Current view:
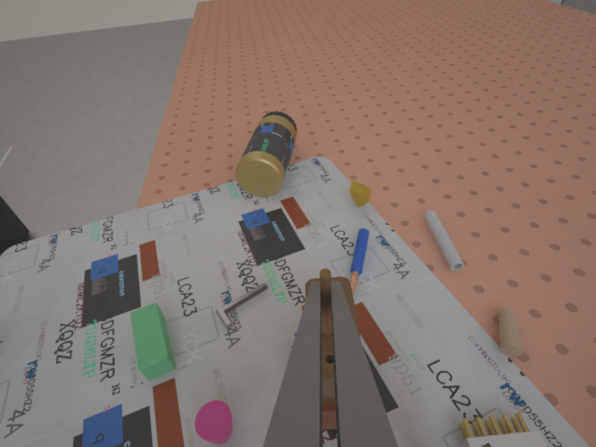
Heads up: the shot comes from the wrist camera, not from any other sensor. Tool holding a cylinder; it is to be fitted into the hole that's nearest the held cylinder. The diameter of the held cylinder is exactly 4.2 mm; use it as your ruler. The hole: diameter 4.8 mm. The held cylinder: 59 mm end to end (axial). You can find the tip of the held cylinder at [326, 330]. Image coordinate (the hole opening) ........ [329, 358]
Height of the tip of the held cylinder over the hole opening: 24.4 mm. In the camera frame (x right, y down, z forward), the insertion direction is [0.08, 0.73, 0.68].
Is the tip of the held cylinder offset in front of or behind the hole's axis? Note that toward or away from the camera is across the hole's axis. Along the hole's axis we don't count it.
Behind

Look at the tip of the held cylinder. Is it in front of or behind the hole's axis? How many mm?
3 mm behind

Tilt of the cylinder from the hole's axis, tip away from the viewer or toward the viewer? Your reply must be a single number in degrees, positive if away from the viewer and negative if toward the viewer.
10

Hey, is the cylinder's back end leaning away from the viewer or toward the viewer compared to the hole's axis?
Toward

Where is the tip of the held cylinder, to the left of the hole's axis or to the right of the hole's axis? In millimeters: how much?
1 mm left

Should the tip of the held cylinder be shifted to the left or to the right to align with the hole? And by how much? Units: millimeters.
1 mm right
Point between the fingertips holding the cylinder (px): [325, 296]
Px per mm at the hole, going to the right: 1.9
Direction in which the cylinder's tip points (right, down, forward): [0.09, 0.60, 0.79]
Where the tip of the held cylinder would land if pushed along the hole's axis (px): [327, 354]
